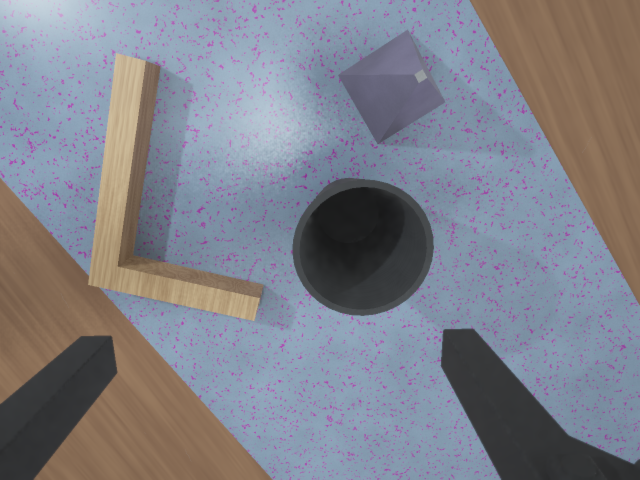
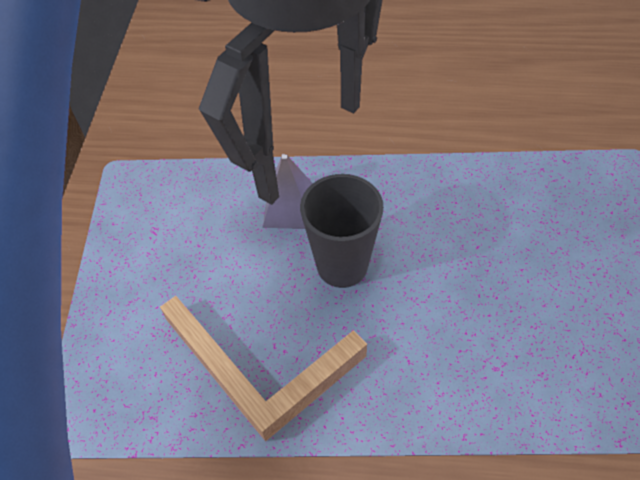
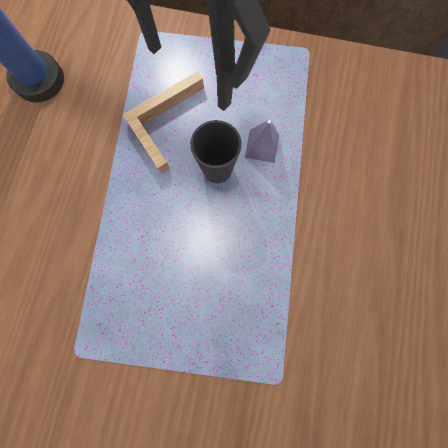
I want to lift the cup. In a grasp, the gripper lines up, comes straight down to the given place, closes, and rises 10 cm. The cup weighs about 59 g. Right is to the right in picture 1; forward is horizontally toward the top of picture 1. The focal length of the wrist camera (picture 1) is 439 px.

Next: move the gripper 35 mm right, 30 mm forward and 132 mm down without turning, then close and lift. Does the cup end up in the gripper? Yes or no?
No

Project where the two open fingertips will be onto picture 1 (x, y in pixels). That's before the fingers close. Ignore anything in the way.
(279, 180) and (441, 178)

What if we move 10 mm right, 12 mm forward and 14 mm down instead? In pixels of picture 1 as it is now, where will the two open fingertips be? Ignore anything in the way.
(166, 294) and (466, 288)

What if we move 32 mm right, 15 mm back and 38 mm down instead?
(253, 338) and (496, 333)

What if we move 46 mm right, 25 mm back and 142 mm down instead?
(301, 271) and (448, 268)
